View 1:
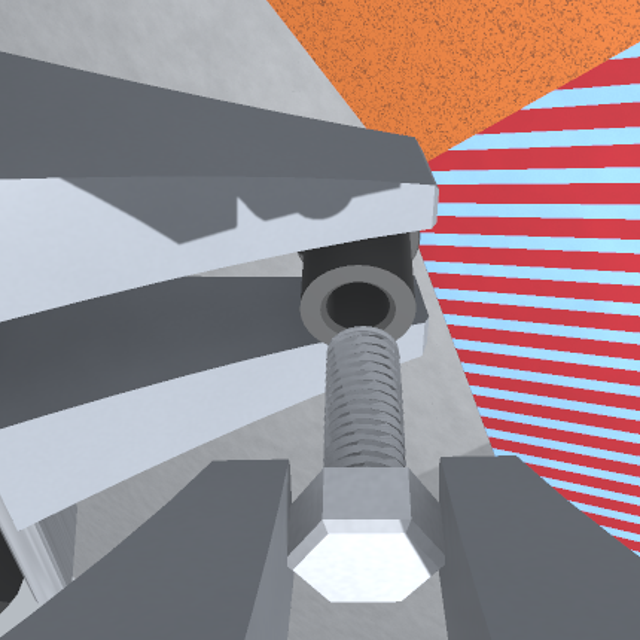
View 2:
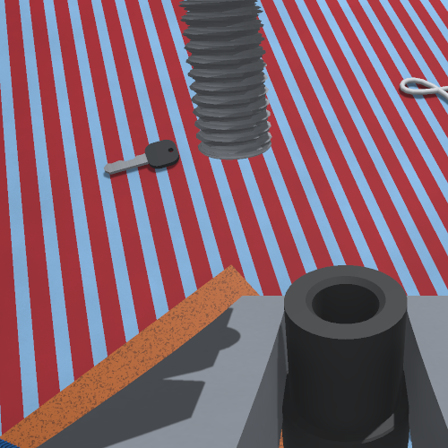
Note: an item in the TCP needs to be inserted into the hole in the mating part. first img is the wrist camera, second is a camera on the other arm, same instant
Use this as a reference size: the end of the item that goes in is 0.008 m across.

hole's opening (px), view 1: [358, 310]
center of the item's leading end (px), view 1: [362, 350]
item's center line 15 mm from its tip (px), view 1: [364, 461]
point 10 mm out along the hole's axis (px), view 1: [358, 363]
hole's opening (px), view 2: [345, 298]
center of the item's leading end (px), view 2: [235, 147]
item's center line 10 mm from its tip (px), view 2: [225, 52]
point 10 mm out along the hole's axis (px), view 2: [345, 228]
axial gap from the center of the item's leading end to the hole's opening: 20 mm
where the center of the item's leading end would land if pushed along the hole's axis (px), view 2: [251, 296]
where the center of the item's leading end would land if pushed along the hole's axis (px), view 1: [361, 238]
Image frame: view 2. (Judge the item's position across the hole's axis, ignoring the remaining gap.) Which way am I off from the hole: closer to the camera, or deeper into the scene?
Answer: Deeper into the scene.
